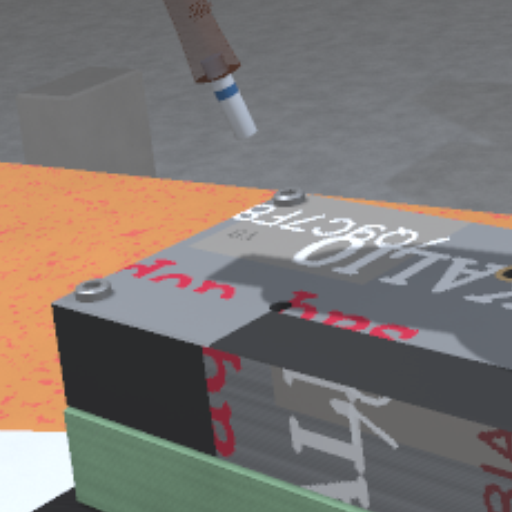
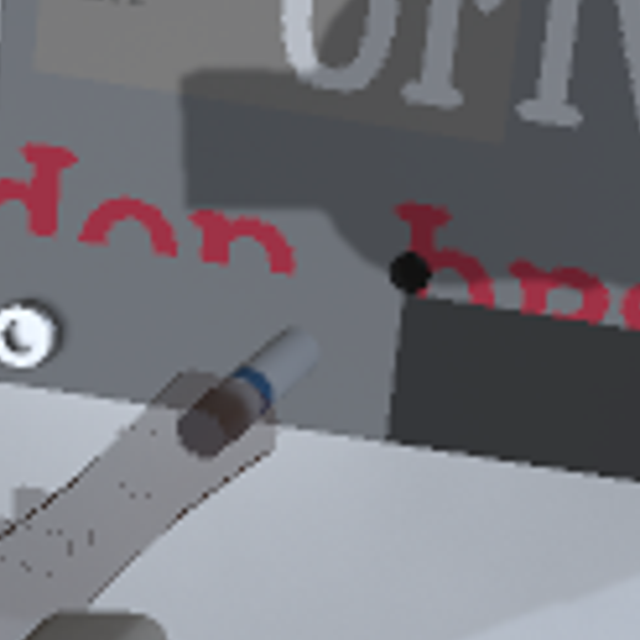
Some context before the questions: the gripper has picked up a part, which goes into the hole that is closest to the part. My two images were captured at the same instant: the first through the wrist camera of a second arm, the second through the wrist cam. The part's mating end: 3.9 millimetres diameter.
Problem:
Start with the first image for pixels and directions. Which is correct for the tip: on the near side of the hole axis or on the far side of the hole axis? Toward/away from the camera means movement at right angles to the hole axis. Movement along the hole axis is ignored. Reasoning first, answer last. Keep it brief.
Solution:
The first image: tip at (246, 134), hole at (280, 306)
The second image: tip at (298, 349), hole at (409, 273)
Let g be the gap along the axis, d the offset away from the first image's camera, and s the offset to the right in the first image
s ≈ -2.0 mm
In the first image it looks 28.6 mm out along the axis: 0.93 g + 0.38 d = 28.6
In the second image it looks -1.8 mm across the axis (down is positive): -0.99 d + 0.12 s = -1.8
Solving: g = 30.1 mm, d = 1.6 mm
So: Far side
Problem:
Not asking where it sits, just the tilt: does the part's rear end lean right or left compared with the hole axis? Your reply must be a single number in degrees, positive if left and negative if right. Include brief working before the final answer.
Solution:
Tip at (246, 134)
20 mm back along its center line: (197, 29)
If it were straight, that would be at (231, 19)
The difference has a component of 35.4 px left
At about 6.01 px/mm, that's 35.4 / 6.01 = 5.9 mm
Its rear end leans asin(5.9 / 20) = 17° that way, so its tip points right
So: 17
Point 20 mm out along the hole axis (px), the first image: (266, 194)
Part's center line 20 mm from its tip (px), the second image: (159, 469)
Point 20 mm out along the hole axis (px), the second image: (361, 321)
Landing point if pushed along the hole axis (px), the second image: (383, 272)
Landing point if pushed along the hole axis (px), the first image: (268, 304)
